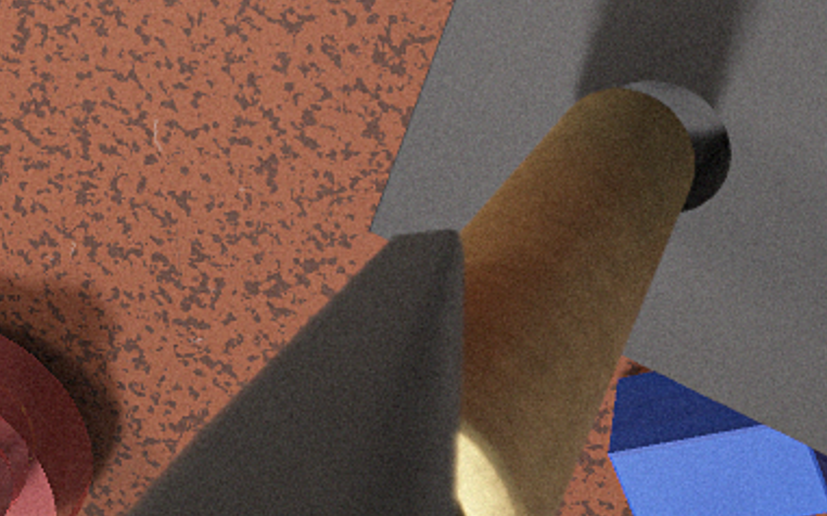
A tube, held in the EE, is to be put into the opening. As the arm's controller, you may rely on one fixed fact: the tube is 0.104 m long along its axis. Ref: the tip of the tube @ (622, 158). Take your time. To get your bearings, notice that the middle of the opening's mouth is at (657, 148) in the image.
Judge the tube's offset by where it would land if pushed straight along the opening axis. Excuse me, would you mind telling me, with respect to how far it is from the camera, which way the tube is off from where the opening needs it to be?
Too near the camera
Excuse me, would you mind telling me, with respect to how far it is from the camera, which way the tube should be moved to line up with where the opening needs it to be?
Farther from the camera
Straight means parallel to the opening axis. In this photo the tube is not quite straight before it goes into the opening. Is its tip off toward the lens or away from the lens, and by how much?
Away from the lens, 11°
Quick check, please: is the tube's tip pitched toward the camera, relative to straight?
No
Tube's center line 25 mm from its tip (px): (590, 210)
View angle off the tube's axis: 17 deg
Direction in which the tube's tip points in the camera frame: [0.29, -0.07, 0.95]
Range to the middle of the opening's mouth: 21.4 cm
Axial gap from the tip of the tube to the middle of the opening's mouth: 10.0 mm
